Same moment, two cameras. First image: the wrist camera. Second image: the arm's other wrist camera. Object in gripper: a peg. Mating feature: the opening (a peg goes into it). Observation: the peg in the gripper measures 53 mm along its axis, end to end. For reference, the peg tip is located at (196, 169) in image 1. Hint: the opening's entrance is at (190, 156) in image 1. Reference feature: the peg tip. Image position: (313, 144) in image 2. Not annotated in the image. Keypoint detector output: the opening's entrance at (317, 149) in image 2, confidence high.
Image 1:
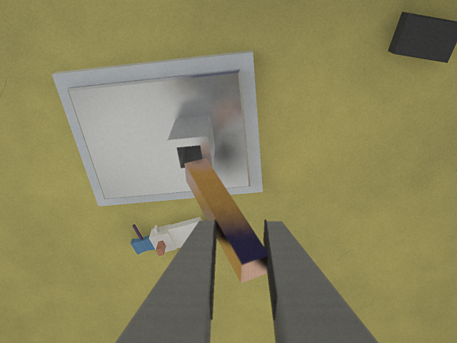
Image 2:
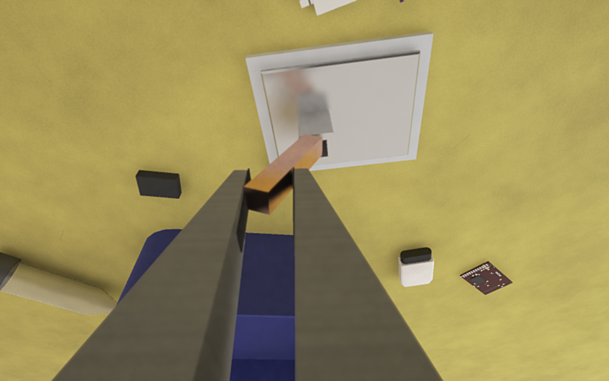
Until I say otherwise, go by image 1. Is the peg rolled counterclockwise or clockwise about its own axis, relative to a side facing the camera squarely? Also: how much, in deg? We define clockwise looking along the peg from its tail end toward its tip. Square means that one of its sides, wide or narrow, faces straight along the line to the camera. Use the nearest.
Clockwise, 20.8 degrees
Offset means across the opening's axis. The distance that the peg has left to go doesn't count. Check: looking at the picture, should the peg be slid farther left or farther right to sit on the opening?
Farther left
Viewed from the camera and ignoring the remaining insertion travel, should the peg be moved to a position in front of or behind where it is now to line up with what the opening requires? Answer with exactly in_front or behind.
in_front
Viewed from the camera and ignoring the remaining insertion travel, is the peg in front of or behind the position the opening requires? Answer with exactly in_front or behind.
behind
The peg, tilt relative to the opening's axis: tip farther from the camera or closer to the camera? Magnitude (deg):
Closer, 4.1 degrees
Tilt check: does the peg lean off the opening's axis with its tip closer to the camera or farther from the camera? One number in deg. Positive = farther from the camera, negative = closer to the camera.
-4.1
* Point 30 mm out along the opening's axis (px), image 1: (181, 197)
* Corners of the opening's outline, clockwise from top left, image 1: (176, 147), (200, 145), (203, 166), (180, 168)
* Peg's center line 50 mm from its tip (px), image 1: (250, 262)
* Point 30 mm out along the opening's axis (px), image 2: (322, 188)
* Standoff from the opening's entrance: 2.8 mm
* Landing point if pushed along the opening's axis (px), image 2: (312, 141)
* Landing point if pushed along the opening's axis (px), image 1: (196, 166)
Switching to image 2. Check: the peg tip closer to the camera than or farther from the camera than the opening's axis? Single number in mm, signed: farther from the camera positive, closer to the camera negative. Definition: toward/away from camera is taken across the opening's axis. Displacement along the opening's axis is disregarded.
-4.6
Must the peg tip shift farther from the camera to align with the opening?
Yes
